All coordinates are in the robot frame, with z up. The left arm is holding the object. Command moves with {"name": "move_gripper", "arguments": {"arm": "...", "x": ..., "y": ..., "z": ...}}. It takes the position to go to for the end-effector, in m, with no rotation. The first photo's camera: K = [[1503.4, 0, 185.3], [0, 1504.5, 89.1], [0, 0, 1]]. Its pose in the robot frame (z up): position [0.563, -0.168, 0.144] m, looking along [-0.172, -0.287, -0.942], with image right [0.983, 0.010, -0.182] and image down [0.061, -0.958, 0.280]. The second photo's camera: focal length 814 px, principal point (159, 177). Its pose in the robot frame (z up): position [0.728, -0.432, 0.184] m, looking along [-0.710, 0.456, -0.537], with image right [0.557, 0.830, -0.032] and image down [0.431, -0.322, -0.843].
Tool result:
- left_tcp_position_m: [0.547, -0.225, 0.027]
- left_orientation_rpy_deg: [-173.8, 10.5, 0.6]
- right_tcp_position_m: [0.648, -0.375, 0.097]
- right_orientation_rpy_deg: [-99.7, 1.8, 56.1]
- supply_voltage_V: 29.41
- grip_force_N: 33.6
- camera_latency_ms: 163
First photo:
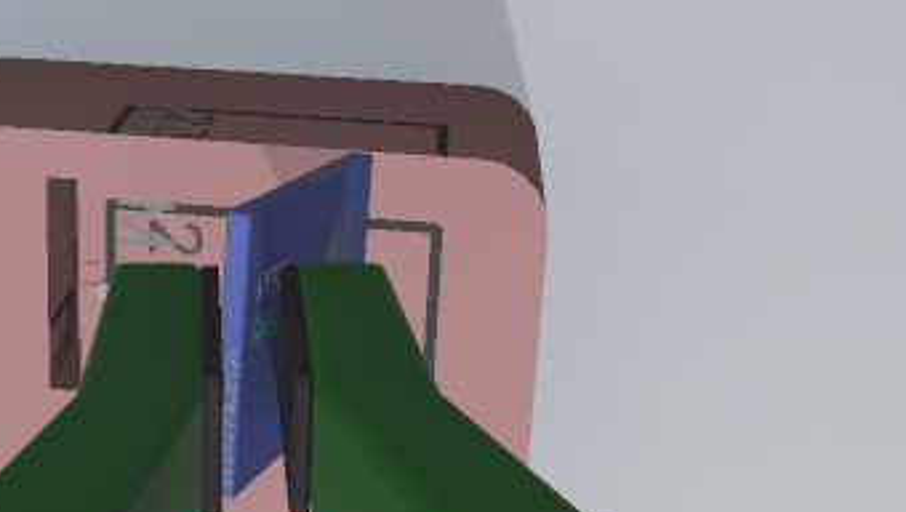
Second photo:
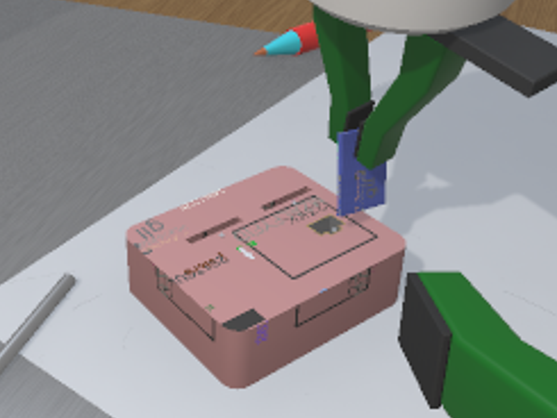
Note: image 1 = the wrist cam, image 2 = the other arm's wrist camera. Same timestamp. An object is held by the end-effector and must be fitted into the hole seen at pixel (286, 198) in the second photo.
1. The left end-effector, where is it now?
[0.547, -0.225, 0.027]

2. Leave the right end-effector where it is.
{"name": "move_gripper", "arguments": {"arm": "right", "x": 0.648, "y": -0.375, "z": 0.097}}
